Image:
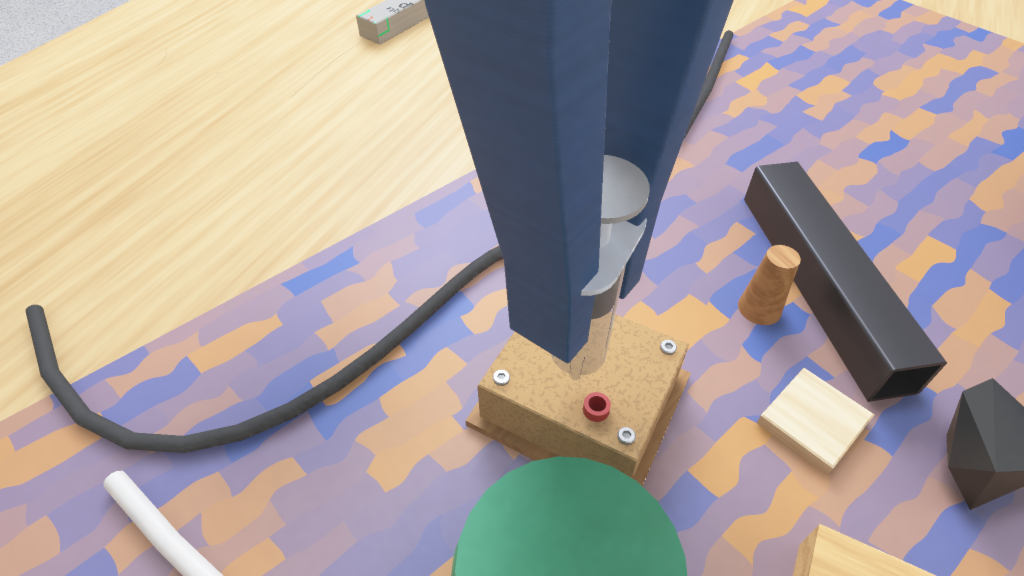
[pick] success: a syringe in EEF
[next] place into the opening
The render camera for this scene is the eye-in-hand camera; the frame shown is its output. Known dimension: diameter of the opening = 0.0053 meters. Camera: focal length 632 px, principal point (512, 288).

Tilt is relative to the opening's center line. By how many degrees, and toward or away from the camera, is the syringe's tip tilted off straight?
3 degrees, away from the camera.
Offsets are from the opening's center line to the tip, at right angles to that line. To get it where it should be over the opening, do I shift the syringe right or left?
right
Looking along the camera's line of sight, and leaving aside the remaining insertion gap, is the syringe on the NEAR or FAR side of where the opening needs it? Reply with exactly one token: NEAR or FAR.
FAR
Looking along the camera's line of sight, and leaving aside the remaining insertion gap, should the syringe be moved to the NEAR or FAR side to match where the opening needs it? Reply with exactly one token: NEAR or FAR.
NEAR
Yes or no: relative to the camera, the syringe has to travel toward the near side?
Yes
